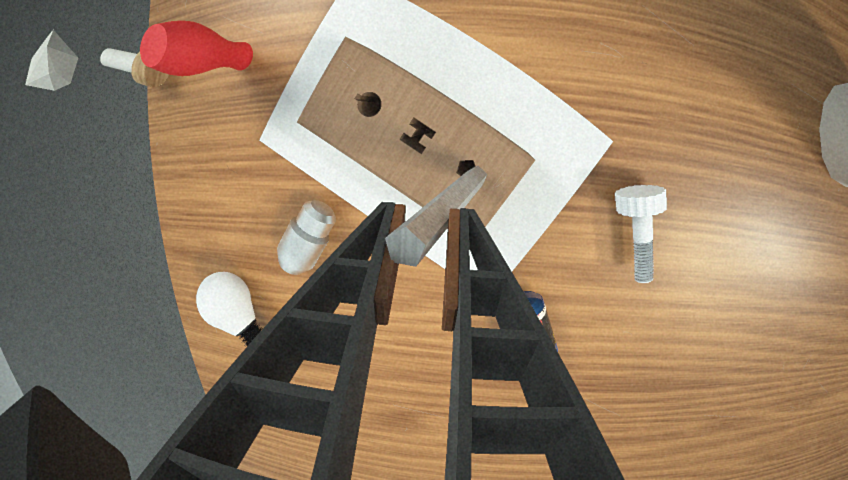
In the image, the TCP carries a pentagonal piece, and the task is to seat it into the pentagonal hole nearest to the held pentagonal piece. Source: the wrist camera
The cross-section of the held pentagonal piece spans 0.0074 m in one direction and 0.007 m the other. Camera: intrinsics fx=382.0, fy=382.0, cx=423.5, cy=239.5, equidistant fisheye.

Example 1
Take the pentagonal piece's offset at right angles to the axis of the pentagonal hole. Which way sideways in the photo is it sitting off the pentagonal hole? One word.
right
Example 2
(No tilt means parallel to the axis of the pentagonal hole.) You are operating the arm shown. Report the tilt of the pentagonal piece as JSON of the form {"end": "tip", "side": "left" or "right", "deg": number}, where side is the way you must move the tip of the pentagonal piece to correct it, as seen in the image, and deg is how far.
{"end": "tip", "side": "left", "deg": 7}
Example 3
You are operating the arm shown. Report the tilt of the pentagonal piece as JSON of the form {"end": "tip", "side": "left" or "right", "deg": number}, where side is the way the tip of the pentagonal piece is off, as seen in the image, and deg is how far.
{"end": "tip", "side": "right", "deg": 7}
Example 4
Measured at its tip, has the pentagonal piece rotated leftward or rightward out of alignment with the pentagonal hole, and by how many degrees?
Rightward, 7°
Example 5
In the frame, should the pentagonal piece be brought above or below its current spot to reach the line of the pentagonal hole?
Above
